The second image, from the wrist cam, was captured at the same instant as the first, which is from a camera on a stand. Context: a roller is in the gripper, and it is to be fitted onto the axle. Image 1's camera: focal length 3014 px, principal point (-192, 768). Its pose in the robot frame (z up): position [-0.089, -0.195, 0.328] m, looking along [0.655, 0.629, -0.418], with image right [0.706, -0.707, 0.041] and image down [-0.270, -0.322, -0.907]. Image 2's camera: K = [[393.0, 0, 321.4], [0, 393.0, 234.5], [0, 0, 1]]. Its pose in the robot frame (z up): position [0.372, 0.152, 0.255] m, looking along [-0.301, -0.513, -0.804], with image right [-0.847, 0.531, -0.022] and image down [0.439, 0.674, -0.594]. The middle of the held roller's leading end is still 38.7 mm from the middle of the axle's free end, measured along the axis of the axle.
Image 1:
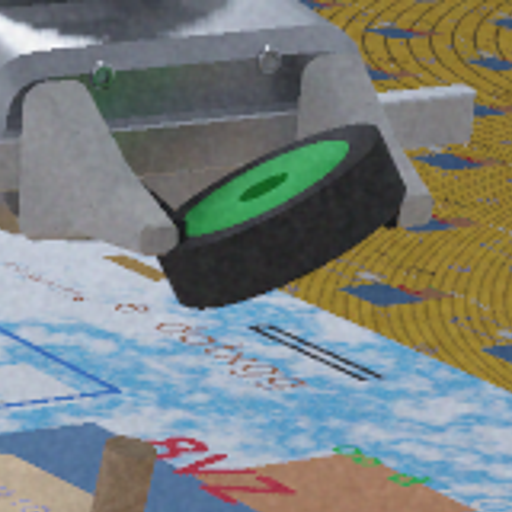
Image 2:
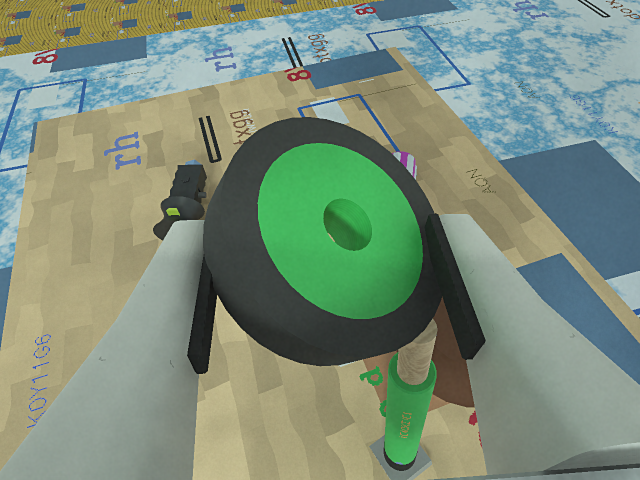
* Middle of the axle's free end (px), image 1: (131, 447)
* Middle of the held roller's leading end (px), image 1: (292, 247)
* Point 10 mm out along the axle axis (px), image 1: (142, 397)
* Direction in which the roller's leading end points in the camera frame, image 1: [0.48, 0.82, 0.33]
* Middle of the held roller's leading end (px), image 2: (316, 249)
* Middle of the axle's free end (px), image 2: (418, 327)
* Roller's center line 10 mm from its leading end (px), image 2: (342, 229)
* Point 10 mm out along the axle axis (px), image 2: (422, 306)
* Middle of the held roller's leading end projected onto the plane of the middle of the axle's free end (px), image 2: (332, 343)
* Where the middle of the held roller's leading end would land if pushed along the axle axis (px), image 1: (245, 443)

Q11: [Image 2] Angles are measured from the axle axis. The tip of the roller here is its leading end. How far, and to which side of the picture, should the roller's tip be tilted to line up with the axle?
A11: 35° to the right

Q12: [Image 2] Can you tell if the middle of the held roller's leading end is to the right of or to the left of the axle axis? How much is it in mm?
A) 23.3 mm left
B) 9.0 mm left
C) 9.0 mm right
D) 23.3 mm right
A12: A

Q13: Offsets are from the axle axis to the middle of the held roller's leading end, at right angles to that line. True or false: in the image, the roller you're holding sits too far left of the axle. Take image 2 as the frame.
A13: True

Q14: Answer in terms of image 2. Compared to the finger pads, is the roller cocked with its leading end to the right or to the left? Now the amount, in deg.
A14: Left, 25°

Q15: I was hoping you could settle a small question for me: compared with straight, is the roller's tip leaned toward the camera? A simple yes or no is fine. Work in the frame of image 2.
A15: No

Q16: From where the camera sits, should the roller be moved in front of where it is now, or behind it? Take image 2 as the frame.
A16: behind
